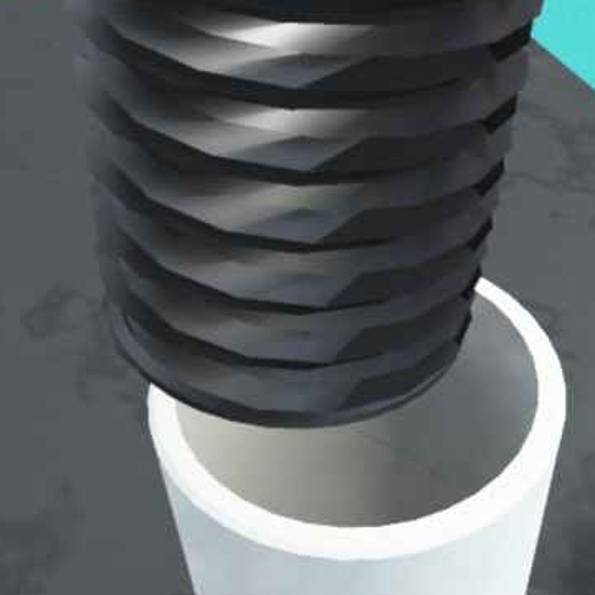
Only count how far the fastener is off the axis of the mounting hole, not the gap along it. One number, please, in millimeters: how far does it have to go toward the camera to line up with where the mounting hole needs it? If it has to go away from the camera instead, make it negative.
+1.7 mm
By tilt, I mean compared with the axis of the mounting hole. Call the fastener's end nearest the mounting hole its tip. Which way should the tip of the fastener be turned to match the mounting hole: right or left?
Right
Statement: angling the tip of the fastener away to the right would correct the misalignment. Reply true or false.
true
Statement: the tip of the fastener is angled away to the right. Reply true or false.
false
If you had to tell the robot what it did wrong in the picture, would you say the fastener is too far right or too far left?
I'd say it's too far left.
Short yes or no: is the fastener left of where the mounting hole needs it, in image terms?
Yes
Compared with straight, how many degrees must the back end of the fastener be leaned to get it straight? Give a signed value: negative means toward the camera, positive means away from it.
-3°
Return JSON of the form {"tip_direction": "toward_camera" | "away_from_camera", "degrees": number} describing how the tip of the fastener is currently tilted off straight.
{"tip_direction": "toward_camera", "degrees": 3}
